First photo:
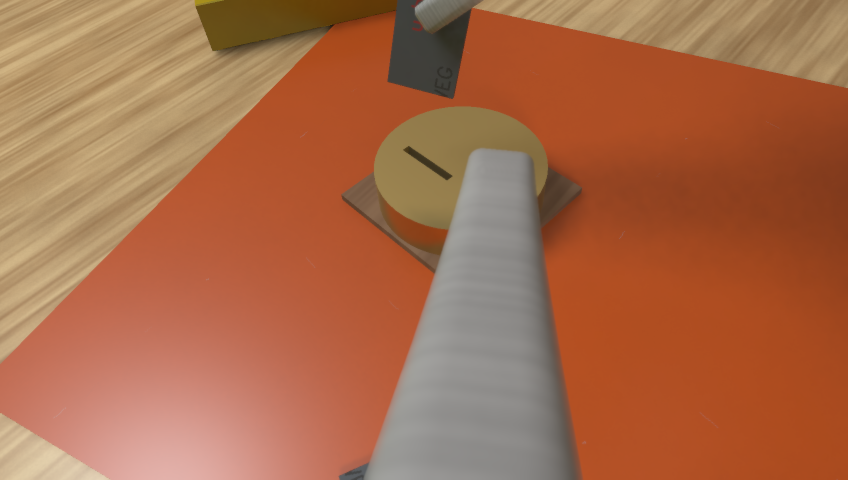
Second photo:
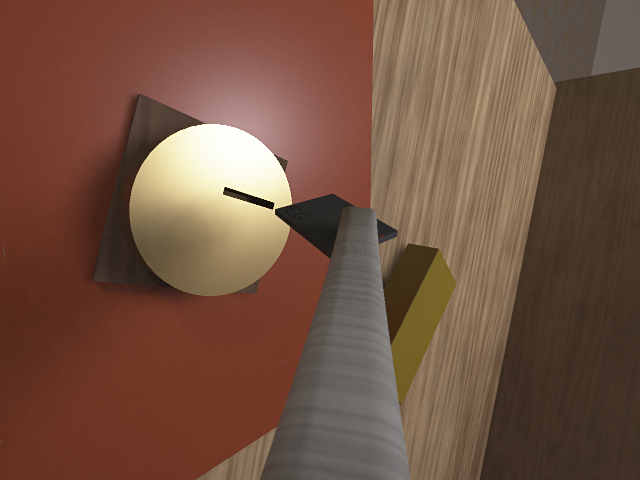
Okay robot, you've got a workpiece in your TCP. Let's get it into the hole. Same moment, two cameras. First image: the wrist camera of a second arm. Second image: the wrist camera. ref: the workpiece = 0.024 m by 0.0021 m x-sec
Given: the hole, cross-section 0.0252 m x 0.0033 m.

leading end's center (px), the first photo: (420, 89)
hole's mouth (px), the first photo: (427, 162)
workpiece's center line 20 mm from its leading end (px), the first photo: (429, 33)
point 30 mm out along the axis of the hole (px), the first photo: (422, 102)
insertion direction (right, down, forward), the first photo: [0.06, 0.62, 0.79]
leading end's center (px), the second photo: (305, 203)
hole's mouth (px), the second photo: (250, 198)
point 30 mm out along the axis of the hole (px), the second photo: (293, 203)
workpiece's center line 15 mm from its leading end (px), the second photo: (331, 221)
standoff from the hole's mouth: 36 mm
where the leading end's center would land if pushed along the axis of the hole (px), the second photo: (251, 198)
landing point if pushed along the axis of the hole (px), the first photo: (426, 162)
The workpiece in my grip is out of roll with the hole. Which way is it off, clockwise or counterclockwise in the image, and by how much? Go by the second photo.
Counterclockwise, by 29.7°.
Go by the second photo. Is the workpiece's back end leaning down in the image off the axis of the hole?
yes
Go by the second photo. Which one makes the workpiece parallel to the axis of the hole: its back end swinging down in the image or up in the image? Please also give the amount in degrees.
up, 18.5°
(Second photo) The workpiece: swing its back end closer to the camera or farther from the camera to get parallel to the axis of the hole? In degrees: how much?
farther, 2.0°
